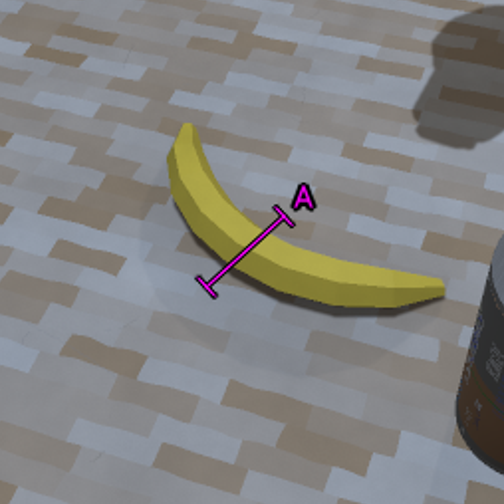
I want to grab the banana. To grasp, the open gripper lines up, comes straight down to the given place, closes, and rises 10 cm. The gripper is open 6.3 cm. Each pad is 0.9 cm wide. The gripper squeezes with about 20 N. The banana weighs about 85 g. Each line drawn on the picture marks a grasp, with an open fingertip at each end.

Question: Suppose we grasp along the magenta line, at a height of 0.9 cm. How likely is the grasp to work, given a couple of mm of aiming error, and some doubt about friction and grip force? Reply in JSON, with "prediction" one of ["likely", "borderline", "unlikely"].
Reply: {"prediction": "likely"}
